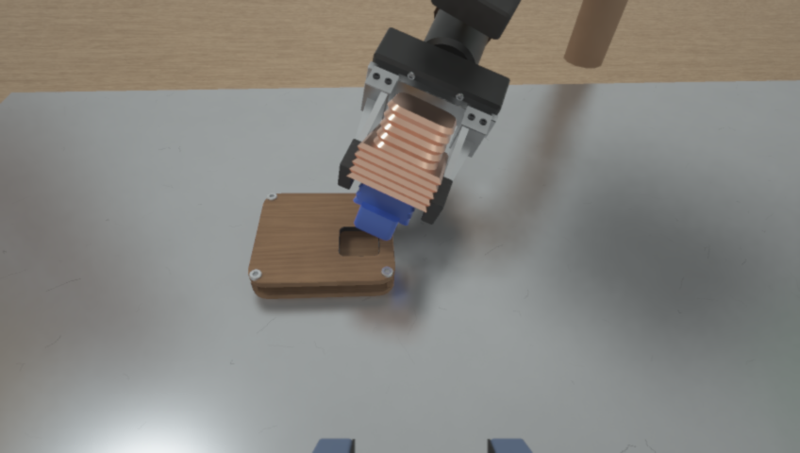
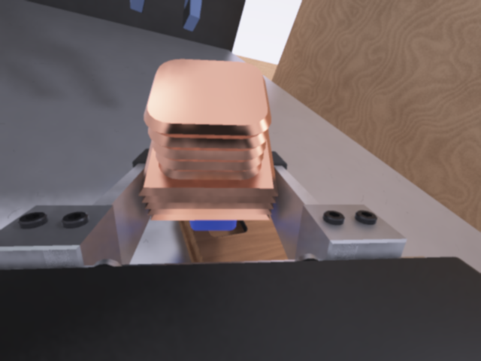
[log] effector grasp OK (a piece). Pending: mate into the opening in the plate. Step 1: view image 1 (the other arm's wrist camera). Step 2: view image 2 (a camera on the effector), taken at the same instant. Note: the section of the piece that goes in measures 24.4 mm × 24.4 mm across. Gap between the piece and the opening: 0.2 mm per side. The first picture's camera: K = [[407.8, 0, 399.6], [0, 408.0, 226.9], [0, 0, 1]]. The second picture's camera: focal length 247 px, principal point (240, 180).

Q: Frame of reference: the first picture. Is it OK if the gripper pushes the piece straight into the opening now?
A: Not yet. Tilt the piece's top 19° left and 11° towards the camera, pivoting on its tip. Roll it 19° counterclockwise, as seen from its top. Move the piece 10.2 mm left and 3.2 mm towards the camera. Then slide it straight in.

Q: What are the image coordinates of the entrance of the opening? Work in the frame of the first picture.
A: (359, 240)

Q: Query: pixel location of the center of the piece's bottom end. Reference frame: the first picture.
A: (375, 225)

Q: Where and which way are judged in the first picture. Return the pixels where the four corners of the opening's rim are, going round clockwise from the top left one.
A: (340, 227), (377, 226), (379, 255), (339, 255)

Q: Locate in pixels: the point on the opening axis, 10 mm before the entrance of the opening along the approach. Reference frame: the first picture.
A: (359, 229)

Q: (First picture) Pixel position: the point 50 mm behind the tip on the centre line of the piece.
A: (405, 155)

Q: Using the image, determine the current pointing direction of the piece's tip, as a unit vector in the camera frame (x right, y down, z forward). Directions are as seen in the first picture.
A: [-0.37, 0.78, 0.50]

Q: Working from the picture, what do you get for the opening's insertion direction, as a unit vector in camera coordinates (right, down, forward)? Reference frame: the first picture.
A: [-0.06, 0.70, 0.71]

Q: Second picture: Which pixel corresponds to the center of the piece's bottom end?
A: (213, 211)

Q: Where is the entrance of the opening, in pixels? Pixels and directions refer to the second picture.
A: (223, 218)

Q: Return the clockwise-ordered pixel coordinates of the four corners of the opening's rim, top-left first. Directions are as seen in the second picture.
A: (198, 205), (233, 202), (248, 231), (211, 237)

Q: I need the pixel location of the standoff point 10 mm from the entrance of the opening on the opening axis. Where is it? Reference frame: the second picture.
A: (227, 207)

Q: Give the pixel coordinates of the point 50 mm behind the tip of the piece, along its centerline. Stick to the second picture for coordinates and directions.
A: (211, 150)

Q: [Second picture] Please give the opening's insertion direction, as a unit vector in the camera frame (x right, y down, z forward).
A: [-0.30, 0.76, 0.57]

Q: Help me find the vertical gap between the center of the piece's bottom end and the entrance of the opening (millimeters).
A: 10.9 mm

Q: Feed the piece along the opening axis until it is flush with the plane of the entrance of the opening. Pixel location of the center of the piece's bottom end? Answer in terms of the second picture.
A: (209, 224)

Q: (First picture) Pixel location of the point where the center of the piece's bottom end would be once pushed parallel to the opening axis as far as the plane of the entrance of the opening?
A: (375, 237)

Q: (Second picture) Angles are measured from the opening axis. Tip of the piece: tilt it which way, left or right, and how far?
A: 9° to the left

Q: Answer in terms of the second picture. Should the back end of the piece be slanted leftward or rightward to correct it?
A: It should be slanted rightward.
